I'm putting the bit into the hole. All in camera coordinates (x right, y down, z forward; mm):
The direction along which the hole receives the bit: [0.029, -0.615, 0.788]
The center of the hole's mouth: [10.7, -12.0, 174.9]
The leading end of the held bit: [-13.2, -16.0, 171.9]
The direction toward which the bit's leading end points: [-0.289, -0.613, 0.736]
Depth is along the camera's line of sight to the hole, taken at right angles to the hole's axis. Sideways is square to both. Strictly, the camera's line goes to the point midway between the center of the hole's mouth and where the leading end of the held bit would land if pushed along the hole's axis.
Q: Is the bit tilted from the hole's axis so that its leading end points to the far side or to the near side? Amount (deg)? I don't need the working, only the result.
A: near side, 1 degree

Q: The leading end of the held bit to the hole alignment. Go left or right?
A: right

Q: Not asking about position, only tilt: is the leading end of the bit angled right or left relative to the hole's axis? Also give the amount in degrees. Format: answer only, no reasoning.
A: left, 19 degrees

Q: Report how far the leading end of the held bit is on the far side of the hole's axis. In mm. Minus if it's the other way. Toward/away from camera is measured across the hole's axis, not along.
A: -4
